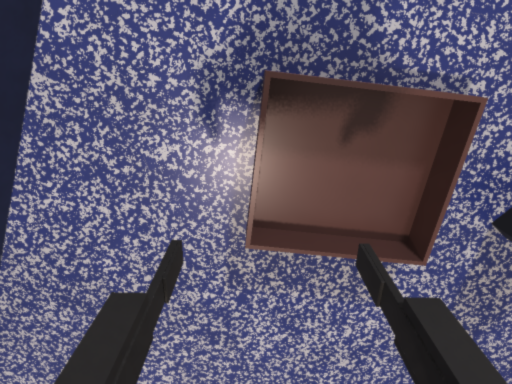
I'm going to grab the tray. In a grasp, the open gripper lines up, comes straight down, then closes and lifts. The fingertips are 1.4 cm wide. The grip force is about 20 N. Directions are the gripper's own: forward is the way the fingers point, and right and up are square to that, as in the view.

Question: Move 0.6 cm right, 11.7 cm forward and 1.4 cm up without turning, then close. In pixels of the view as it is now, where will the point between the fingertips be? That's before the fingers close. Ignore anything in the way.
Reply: (272, 165)

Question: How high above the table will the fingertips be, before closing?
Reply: 1.1 cm

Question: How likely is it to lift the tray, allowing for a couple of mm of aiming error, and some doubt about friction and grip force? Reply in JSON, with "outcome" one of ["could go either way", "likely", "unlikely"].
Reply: {"outcome": "likely"}
